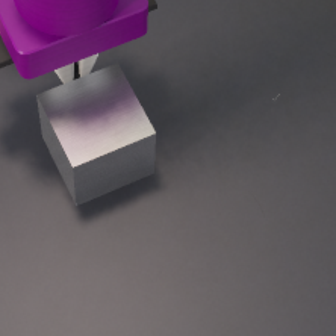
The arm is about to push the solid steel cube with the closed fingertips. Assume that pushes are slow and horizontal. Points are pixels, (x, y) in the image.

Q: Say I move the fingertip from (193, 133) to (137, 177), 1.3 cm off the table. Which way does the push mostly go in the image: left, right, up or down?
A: left

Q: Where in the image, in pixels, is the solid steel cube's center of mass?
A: (96, 135)

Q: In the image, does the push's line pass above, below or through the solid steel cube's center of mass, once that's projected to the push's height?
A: Below it

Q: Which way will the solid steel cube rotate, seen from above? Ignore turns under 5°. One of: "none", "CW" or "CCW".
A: CW
